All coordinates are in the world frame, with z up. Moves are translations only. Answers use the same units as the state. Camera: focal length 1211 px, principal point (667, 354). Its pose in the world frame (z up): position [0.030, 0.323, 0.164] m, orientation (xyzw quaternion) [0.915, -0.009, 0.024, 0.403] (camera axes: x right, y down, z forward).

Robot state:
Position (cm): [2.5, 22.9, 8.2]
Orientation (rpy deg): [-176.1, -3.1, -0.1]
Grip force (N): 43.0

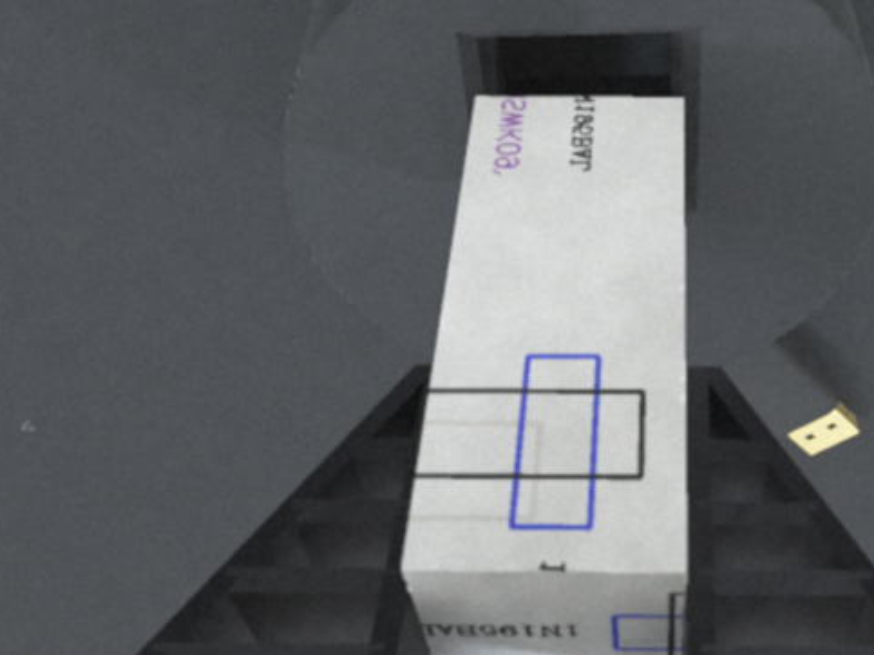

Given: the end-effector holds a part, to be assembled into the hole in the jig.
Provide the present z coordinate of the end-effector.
8.2
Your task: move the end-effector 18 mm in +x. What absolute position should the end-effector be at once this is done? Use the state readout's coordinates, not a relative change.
[4.3, 22.9, 8.2]
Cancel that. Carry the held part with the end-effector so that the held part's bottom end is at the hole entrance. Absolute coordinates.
[2.5, 22.9, 7.4]
